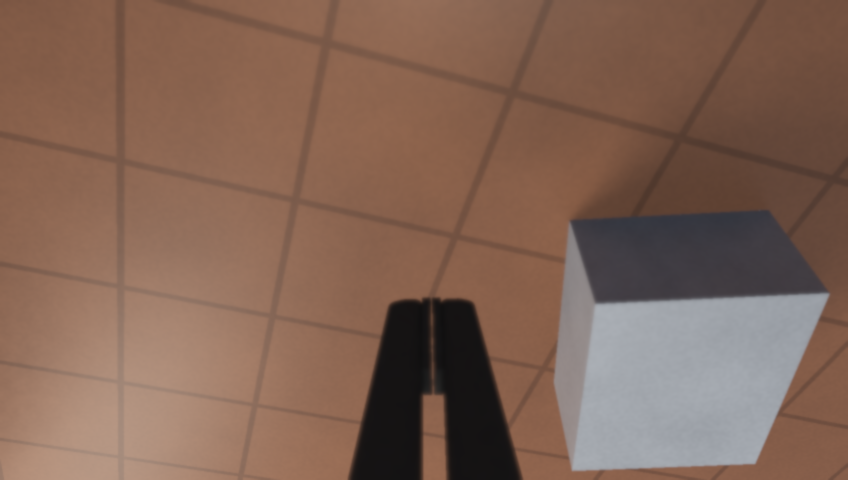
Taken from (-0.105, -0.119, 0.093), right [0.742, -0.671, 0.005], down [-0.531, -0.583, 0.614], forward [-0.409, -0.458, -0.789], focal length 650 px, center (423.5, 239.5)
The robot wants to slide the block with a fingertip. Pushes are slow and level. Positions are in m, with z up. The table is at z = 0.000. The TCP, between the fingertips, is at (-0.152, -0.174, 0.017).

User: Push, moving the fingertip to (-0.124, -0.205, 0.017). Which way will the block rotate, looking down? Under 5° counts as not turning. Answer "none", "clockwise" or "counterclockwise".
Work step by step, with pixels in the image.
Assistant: The push goes from (431, 308) to (686, 321).
In the image, it goes mostly right.
The center of mass is at (665, 346). Projected to the push's height, it's at (676, 374).
The push's line passes above the center of mass.
Pushing right, above the center of mass, turns it clockwise.
Answer: clockwise

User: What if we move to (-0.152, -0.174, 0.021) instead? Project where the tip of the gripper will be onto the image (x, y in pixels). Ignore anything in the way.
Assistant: (435, 322)
